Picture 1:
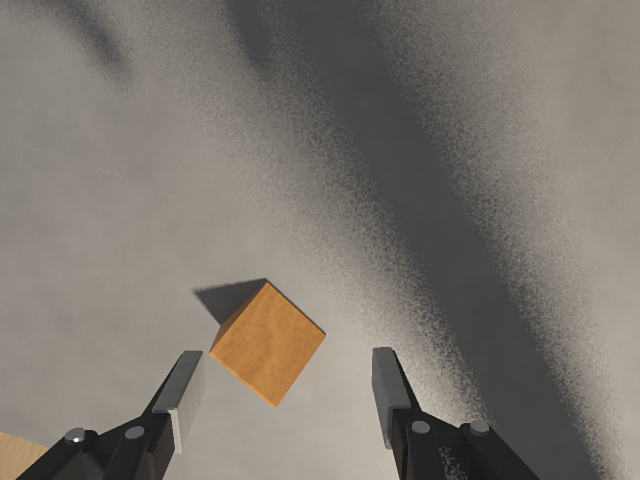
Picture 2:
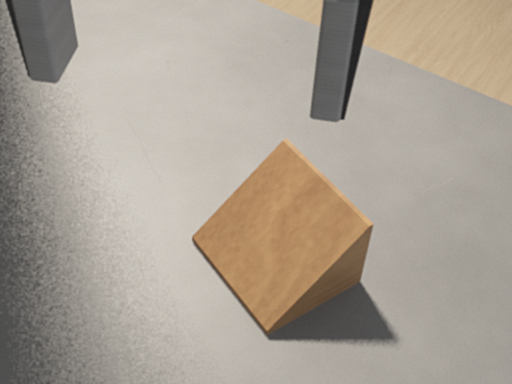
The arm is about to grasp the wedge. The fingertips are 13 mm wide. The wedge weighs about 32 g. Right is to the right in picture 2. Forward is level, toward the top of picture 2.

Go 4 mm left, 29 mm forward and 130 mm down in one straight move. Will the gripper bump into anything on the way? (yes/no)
yes
